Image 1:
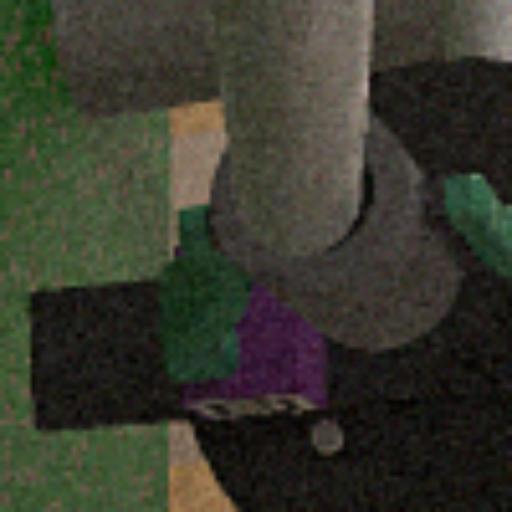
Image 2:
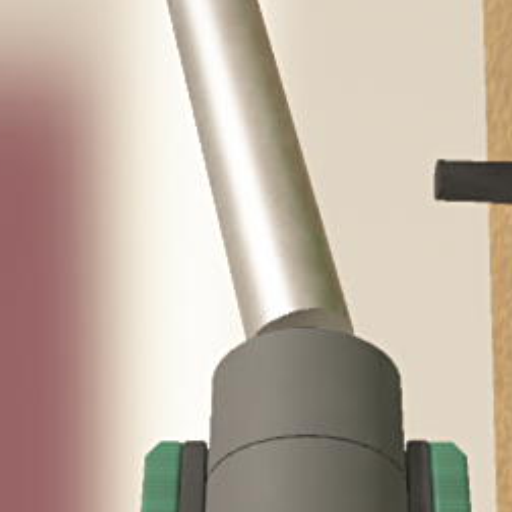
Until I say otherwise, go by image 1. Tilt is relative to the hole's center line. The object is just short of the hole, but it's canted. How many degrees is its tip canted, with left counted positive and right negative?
+12°

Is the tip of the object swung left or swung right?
It's swung left.

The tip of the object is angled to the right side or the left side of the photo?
It is angled to the left side.

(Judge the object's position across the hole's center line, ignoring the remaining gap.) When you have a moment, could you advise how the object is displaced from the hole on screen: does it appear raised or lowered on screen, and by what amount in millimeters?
Lowered, 1.9 mm

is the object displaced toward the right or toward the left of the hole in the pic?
toward the right
